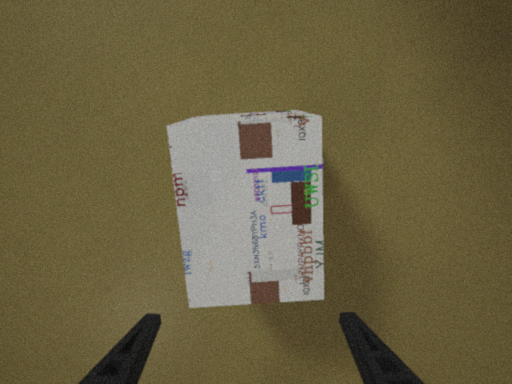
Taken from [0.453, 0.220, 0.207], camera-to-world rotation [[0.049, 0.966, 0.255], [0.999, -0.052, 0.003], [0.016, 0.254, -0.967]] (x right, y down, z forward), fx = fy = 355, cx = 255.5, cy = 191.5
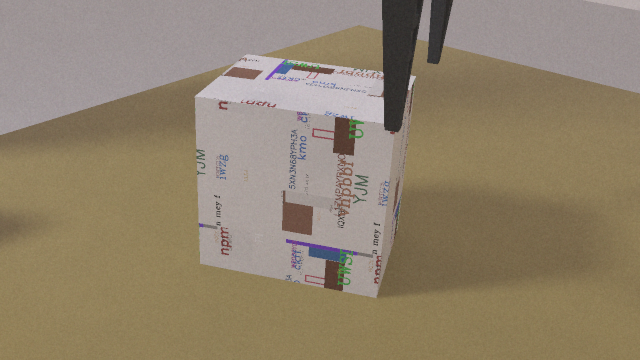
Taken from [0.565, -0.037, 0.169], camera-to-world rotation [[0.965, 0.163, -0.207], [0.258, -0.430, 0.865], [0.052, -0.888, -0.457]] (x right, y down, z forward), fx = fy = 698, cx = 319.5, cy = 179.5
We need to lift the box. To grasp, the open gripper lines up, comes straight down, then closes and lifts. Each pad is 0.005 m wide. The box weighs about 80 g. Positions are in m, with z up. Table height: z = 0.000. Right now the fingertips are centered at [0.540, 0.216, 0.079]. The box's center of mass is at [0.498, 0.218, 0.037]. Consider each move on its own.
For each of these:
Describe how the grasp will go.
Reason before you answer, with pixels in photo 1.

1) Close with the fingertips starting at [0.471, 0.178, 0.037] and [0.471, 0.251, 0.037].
Open fingertips: [164, 141] and [317, 134]
Their height above the table: 0.037 m
Way in: clear.
The fingers overlap it by 0.038 m from their tips.
Width at the pads: 0.056 m
Once gripped, the pads press on it head-on.
Weight: about 80 g
Center of mass: [250, 193], 0.028 m horizontally from the middle of where it's gripped
The pads can hold that.
Answer: It's held firmly, and lifts cleanly.

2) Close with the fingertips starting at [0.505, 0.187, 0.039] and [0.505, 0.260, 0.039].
Open fingertips: [188, 211] and [335, 203]
Their height above the table: 0.039 m
Way in: clear.
The fingers overlap it by 0.036 m from their tips.
Width at the pads: 0.056 m
Once gripped, the pads press on it head-on.
Weight: about 80 g
Center of mass: [250, 193], 0.007 m horizontally from the middle of where it's gripped
The pads can hold that.
Answer: It's held firmly, and lifts cleanly.

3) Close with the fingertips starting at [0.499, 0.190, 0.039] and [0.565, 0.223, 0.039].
Open fingertips: [193, 199] and [265, 312]
Their height above the table: 0.039 m
Way in: a finger hits the box at [178, 224].
Answer: A finger hits the box on the way in.

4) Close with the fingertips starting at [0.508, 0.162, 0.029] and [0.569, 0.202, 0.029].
Open fingertips: [143, 213] and [228, 312]
Their height above the table: 0.029 m
Way in: clear.
Between the pads: nothing. They close 0.006 m to the side of it.
Answer: The fingers miss it, and close on air.

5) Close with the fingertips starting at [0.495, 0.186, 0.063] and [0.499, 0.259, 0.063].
Open fingertips: [174, 207] and [346, 206]
Their height above the table: 0.063 m
Way in: clear.
The fingers overlap it by 0.011 m from their tips.
Width at the pads: 0.056 m
Once gripped, the pads press on it head-on.
Weight: about 80 g
Center of mass: [250, 193], 0.003 m horizontally from the middle of where it's gripped
The pads can hold that.
Answer: It's held firmly, and lifts cleanly.
